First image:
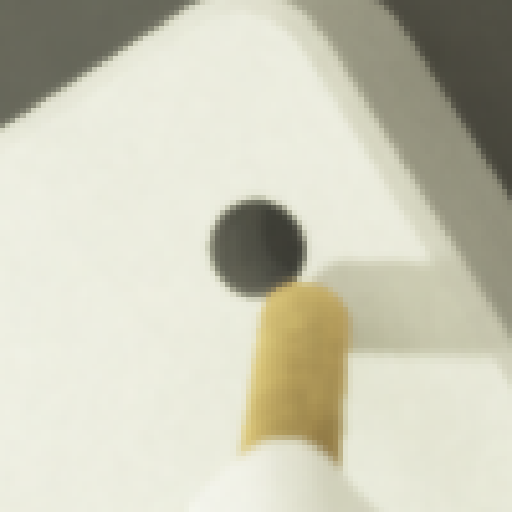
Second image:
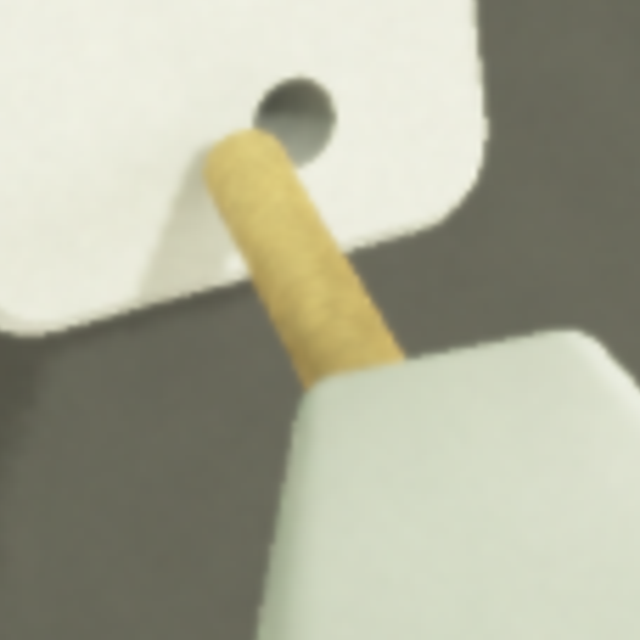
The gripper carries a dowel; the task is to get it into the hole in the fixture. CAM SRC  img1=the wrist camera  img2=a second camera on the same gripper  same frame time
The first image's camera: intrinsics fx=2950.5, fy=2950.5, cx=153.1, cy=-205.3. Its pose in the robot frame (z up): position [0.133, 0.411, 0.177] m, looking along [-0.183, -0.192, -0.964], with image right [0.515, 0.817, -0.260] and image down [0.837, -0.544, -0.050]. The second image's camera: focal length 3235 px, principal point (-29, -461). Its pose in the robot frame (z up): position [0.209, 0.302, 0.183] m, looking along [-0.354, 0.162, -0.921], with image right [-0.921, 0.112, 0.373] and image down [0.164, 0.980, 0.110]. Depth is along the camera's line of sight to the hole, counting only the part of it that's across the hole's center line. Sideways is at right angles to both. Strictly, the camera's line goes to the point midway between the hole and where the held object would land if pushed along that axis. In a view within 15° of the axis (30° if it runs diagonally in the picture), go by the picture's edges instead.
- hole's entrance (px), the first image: (257, 248)
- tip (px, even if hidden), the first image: (304, 321)
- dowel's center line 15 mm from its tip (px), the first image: (294, 421)
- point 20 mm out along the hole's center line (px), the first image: (166, 288)
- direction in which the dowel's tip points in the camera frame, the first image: [0.09, -0.16, 0.98]
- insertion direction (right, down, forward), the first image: [0.26, 0.05, 0.96]
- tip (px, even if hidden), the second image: (243, 166)
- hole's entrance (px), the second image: (294, 123)
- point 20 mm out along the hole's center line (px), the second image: (464, 223)
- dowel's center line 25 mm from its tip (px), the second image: (339, 344)
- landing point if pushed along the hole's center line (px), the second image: (224, 154)
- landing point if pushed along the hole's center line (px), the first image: (314, 316)

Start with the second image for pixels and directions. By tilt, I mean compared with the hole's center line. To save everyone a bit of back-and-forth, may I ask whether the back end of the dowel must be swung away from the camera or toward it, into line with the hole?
Away

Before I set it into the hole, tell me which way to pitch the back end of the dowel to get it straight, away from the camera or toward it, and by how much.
Away from the camera by 11°

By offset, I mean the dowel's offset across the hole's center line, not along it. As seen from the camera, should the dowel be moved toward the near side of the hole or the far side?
far

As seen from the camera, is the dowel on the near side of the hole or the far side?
near

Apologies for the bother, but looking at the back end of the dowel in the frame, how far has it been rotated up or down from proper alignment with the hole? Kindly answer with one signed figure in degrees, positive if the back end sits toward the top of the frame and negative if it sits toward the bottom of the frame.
-12°

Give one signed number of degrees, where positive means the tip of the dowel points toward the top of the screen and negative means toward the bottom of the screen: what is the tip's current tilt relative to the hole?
12
